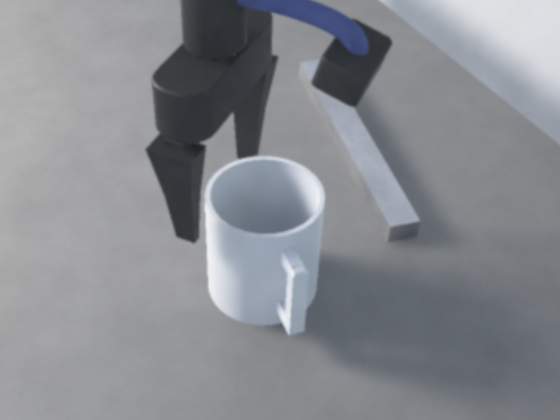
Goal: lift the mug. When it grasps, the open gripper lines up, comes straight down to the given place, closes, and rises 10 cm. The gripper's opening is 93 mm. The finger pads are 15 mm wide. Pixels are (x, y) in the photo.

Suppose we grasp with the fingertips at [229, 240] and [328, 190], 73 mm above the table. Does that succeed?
No.
